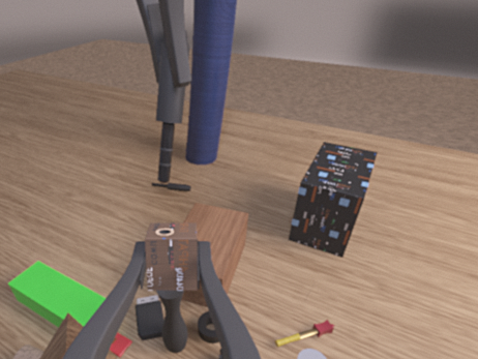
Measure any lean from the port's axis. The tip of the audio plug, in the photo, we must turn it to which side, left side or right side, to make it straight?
right
